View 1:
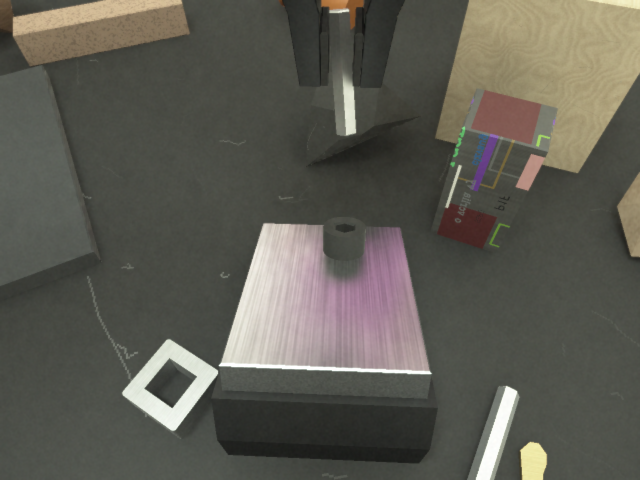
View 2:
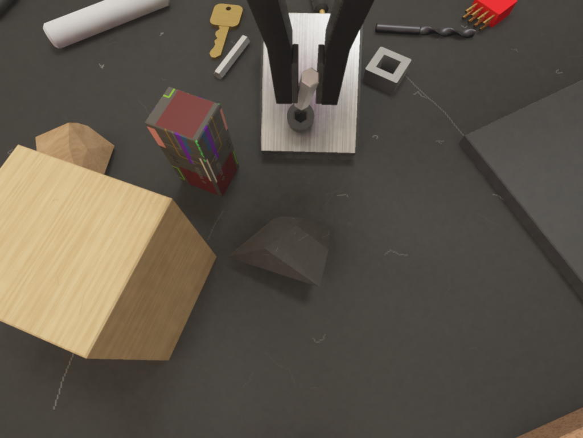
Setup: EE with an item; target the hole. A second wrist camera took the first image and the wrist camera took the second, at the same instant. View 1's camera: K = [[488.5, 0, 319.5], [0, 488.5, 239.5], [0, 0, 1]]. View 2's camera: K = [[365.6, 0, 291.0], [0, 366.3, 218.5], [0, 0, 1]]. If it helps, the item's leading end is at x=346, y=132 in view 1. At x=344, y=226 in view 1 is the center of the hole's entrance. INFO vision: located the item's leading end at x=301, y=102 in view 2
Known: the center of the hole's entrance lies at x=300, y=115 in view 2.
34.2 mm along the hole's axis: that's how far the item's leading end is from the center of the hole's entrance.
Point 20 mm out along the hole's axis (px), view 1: x=346, y=175
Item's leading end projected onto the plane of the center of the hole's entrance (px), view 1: x=342, y=224
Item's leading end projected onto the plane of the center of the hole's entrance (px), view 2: x=301, y=118
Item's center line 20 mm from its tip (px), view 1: x=342, y=70
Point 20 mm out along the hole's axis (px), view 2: x=300, y=106
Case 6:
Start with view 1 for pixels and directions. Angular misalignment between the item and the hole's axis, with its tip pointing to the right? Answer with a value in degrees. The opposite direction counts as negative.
5.7
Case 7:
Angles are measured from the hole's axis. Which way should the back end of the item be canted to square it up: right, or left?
It should be canted right.
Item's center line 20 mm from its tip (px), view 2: x=305, y=90
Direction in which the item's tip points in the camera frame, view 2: [-0.07, -0.06, 1.00]
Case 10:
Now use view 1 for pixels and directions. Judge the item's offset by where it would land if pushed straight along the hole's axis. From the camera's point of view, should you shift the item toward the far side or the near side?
The near side
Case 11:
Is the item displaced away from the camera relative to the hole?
Yes
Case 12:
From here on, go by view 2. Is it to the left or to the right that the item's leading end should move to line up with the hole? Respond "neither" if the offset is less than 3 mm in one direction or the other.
neither
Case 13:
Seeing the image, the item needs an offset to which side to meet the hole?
The left
